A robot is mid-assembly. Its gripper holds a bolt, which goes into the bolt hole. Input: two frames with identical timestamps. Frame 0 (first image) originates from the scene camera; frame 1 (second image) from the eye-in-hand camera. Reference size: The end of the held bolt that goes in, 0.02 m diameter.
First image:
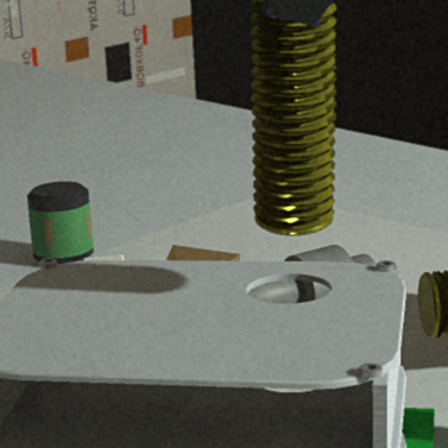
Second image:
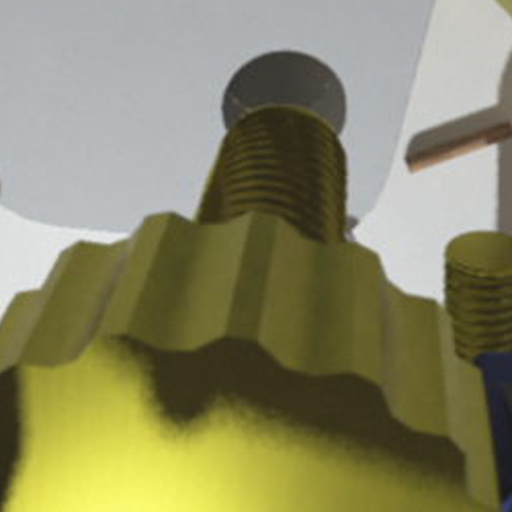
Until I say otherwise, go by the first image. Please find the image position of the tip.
(293, 219)
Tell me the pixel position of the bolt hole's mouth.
(289, 288)
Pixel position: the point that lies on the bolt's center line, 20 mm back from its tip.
(293, 144)
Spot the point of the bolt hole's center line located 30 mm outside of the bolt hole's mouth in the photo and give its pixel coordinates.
(285, 174)
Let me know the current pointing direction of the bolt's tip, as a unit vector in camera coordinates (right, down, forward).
[0.08, 0.88, 0.47]
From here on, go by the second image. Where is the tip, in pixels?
(282, 161)
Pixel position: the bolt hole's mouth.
(284, 109)
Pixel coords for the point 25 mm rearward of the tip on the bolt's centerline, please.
(267, 241)
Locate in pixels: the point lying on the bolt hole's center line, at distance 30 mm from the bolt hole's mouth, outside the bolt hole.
(298, 182)
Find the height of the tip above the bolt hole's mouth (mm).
19
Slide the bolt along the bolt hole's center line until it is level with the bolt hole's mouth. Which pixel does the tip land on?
(275, 118)
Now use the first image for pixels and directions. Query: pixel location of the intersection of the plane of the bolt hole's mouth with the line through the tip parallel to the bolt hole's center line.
(295, 290)
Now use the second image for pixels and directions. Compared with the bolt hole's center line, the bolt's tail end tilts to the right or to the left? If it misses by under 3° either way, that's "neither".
left
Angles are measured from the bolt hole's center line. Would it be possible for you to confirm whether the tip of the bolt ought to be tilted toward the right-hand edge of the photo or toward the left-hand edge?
It ought to be tilted toward the left-hand edge.
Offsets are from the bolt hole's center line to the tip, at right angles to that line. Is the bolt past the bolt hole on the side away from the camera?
Yes
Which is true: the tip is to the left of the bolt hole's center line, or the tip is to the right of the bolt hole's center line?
left
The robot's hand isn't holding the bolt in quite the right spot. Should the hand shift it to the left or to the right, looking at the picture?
It should shift it to the right.
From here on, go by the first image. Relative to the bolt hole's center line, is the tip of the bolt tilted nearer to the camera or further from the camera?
further
